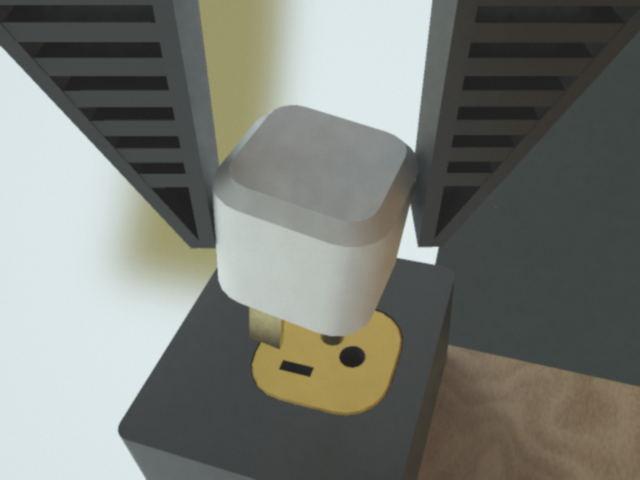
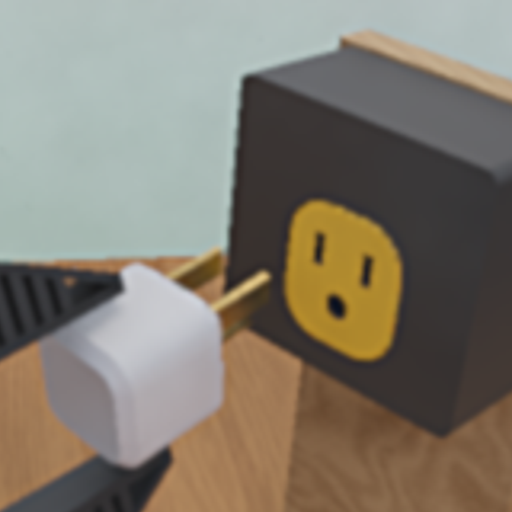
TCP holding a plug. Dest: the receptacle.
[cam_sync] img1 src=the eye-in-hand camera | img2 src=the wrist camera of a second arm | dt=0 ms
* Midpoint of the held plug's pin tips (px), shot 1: (304, 326)
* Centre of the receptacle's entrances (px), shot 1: (327, 350)
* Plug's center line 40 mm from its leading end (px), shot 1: (319, 171)
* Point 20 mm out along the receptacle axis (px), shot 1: (320, 292)
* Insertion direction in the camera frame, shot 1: [0.07, 0.72, 0.69]
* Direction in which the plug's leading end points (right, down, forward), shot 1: [-0.09, 0.68, 0.73]
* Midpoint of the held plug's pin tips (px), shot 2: (243, 293)
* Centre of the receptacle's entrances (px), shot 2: (339, 281)
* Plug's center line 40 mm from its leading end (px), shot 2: (89, 391)
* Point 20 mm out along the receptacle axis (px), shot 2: (273, 313)
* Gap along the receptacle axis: 19 mm
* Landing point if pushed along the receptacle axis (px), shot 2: (308, 264)
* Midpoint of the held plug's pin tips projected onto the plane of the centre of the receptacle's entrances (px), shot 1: (313, 382)

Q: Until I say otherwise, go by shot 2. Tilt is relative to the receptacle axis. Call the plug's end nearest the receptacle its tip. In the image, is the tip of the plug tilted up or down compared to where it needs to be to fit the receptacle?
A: up

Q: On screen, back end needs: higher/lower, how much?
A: Higher, 7°

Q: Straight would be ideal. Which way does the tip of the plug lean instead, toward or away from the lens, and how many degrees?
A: Toward the lens, 7°

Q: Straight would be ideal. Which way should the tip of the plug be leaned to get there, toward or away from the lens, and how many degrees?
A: Away from the lens, 7°

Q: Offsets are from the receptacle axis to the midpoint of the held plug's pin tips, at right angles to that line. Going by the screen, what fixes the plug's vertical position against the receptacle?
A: Bring it lower

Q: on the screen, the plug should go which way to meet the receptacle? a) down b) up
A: a

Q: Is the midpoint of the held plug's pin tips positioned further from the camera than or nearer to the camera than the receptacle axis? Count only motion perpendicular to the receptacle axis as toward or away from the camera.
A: Further

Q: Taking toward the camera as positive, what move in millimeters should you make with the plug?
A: 6 mm

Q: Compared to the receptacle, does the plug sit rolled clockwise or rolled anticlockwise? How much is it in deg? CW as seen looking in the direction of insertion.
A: Clockwise, 3°

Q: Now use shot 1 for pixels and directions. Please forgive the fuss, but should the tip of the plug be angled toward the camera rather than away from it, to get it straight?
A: Yes

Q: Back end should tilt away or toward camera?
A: away
